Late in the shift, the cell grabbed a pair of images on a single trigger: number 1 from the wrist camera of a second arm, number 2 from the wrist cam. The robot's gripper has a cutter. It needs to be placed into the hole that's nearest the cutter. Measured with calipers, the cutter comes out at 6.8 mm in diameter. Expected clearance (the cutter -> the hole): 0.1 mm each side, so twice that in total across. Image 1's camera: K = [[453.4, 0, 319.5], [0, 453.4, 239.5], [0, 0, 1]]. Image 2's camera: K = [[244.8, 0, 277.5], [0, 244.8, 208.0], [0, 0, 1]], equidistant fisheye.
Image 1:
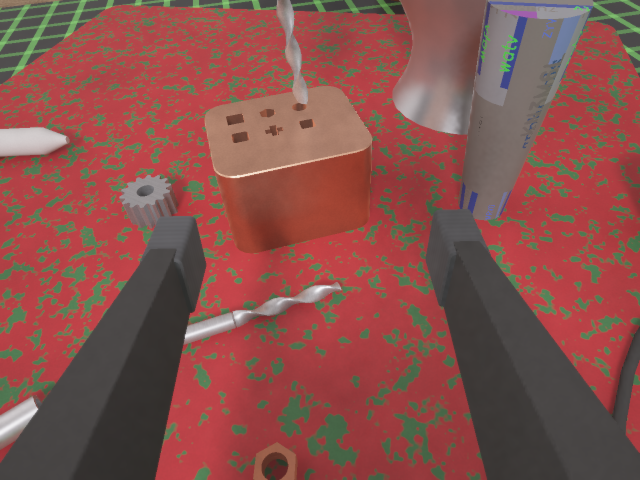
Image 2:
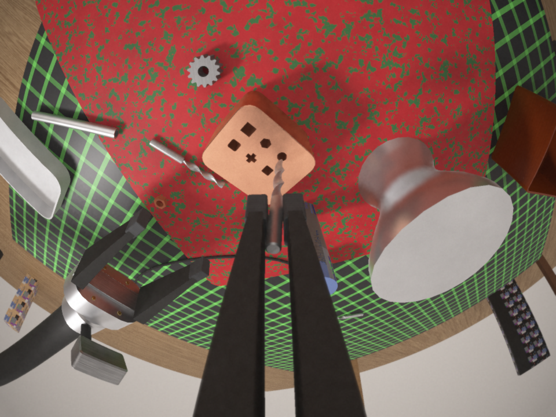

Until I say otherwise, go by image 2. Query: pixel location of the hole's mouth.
(282, 156)
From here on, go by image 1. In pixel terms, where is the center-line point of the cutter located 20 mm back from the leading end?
(294, 59)
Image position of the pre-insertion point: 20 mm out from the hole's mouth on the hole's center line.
(295, 66)
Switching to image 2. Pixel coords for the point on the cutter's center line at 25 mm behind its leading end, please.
(278, 180)
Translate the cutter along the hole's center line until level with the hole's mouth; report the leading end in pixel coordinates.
(280, 160)
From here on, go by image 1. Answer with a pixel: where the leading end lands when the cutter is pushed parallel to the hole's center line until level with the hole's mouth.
(302, 109)
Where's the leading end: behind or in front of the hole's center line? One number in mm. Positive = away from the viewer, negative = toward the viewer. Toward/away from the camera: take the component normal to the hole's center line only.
-2.8
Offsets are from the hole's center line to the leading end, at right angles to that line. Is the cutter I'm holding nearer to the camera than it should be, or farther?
It's nearer than it should be.
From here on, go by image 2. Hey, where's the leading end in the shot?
(280, 163)
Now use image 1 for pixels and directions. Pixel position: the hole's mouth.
(299, 106)
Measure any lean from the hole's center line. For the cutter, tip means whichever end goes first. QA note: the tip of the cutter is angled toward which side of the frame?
Right
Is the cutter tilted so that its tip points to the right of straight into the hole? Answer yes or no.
yes
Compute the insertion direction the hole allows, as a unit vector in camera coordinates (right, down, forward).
[0.05, 0.68, 0.73]
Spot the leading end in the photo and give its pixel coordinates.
(302, 101)
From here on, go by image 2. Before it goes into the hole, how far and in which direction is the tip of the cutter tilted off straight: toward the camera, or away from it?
4.3° away from the camera
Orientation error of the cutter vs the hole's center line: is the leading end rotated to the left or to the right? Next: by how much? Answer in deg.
3.2° right
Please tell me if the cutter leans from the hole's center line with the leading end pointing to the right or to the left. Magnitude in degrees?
3.2° right
